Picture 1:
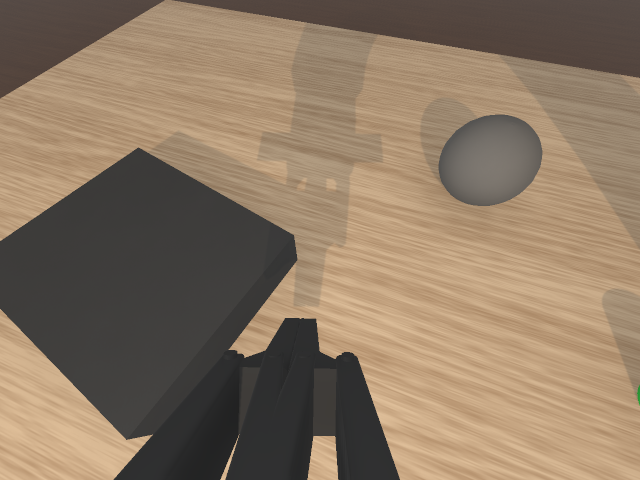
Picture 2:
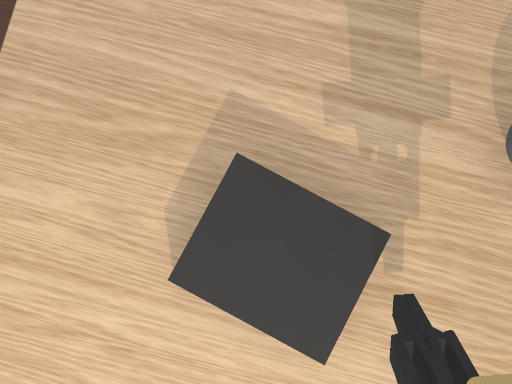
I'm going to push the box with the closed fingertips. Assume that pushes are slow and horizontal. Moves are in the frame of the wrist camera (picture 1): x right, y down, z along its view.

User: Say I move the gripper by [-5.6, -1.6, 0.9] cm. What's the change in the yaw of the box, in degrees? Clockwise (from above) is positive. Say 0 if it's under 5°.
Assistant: 0
